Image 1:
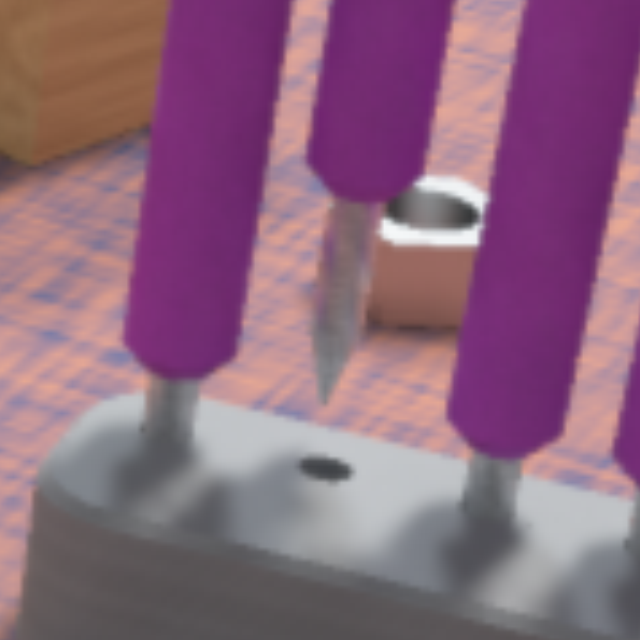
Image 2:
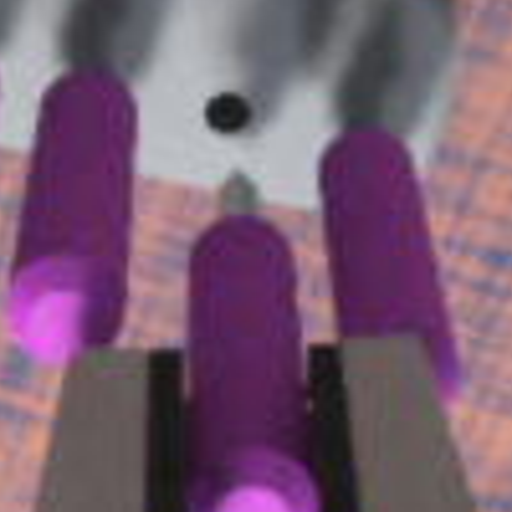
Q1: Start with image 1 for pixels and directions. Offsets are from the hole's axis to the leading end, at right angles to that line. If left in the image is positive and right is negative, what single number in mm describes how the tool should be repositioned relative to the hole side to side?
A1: -1.1 mm
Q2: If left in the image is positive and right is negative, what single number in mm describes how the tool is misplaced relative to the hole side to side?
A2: +1.1 mm
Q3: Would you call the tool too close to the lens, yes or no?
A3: No
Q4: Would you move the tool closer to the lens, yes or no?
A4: Yes
